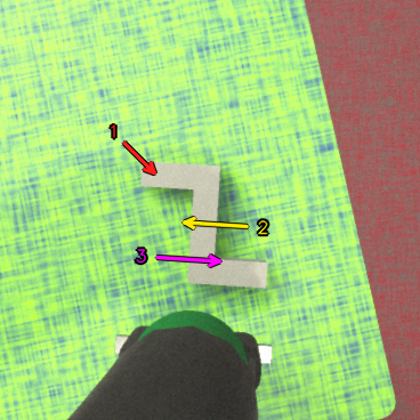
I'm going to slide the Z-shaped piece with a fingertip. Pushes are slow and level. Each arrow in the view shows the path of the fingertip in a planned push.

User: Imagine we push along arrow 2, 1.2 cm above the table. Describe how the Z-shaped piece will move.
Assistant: It slides along with almost no turn.
